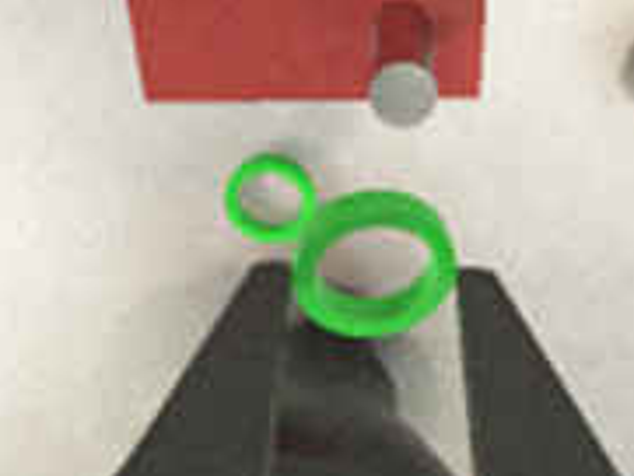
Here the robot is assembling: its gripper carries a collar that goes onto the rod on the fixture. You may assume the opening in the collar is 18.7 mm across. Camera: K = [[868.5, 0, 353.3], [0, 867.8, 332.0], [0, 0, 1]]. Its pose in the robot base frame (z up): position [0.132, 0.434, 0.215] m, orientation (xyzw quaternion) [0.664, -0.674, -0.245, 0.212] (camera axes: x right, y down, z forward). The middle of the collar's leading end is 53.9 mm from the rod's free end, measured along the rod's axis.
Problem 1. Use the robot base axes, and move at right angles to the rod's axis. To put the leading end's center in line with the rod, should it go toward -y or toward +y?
-y
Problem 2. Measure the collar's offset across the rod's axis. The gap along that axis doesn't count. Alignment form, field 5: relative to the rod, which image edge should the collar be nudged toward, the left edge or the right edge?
Right edge
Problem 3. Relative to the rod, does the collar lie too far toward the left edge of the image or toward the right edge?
It lies too far toward the left edge.
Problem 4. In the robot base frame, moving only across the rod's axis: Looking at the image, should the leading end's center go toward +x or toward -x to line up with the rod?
+x
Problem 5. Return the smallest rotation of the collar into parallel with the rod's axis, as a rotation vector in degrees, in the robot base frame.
[-8, 7, 0]
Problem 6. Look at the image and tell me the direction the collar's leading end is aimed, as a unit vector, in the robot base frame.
[0.12, 0.13, -0.98]
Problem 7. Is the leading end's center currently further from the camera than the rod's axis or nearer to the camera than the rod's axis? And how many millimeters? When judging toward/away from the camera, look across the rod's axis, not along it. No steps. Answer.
3 mm further
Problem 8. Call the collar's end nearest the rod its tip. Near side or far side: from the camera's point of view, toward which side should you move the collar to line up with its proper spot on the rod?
Near side
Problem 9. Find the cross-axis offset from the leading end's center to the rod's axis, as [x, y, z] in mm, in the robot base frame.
[3.4, -5.1, 0.0]
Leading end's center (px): (371, 254)
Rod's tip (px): (403, 97)
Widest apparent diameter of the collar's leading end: 161 px
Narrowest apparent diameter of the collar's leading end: 124 px
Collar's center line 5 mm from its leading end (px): (375, 274)
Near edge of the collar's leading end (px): (373, 187)
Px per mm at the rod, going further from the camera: 4.7
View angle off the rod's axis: 23 degrees
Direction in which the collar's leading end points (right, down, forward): [-0.10, -0.70, 0.71]
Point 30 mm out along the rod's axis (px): (403, 164)
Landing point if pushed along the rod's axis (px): (377, 113)
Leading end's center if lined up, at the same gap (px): (404, 235)
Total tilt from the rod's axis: 10 degrees
